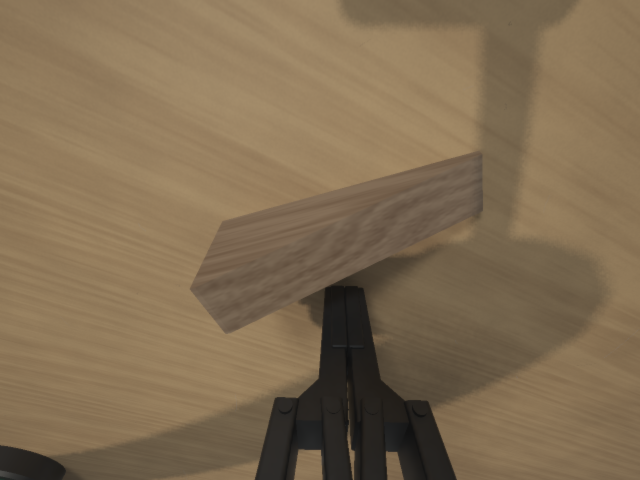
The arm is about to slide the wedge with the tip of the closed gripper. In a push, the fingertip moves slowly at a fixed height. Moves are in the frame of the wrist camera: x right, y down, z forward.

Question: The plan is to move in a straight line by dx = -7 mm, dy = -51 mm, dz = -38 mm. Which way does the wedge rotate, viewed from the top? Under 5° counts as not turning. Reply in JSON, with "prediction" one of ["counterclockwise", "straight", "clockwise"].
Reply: {"prediction": "counterclockwise"}

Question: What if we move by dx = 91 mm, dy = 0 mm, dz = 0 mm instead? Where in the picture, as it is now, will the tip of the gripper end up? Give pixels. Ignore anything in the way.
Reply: [532, 304]

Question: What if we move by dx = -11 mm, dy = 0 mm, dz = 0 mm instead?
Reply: [320, 304]

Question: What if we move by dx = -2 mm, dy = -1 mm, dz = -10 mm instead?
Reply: [340, 305]

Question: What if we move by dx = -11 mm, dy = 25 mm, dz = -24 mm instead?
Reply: [319, 379]
